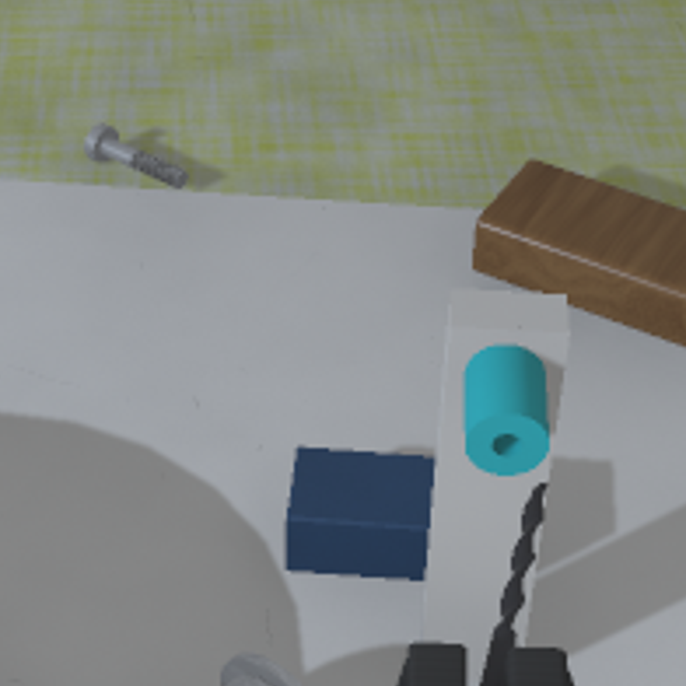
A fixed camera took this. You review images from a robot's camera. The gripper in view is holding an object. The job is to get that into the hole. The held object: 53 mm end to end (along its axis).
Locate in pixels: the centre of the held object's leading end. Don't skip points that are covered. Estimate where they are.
(540, 488)
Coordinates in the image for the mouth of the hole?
(507, 445)
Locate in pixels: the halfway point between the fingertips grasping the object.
(484, 671)
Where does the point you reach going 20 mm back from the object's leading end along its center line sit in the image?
(516, 585)
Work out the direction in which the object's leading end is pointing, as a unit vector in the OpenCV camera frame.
[0.21, -0.65, 0.73]
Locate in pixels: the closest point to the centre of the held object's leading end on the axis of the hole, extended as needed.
(507, 464)
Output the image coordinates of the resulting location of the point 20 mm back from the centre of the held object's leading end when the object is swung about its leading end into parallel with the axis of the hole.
(545, 587)
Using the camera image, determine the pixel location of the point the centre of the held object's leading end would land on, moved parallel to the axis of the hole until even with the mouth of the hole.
(539, 469)
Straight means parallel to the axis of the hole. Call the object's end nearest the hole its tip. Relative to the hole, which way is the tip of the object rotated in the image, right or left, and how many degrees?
Right, 12 degrees
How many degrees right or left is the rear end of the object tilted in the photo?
12° left.
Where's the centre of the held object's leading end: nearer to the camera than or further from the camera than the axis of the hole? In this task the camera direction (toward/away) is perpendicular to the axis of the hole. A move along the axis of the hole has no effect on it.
further
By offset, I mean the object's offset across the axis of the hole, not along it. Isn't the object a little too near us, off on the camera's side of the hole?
No
